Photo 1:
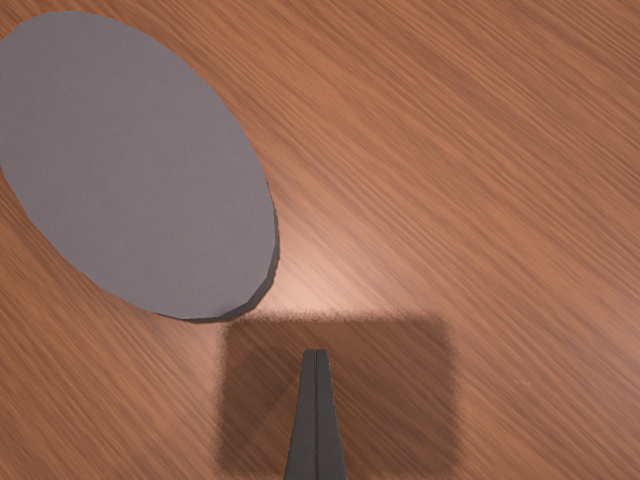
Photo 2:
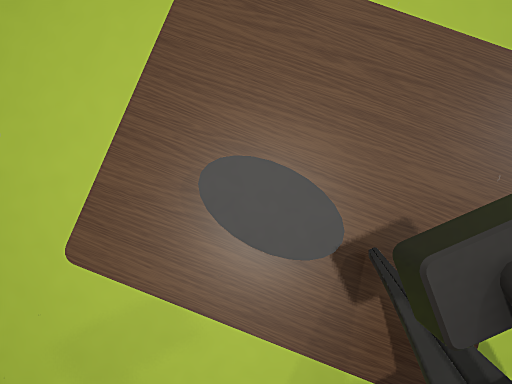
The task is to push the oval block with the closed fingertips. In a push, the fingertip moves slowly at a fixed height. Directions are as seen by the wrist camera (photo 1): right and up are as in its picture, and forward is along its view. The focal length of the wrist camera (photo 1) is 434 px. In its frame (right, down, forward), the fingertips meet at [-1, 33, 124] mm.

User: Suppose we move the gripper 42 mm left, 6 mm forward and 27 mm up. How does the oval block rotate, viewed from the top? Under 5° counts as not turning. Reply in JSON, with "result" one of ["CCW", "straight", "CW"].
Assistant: {"result": "CW"}

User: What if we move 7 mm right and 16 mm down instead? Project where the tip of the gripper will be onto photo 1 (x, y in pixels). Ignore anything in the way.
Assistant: [338, 413]
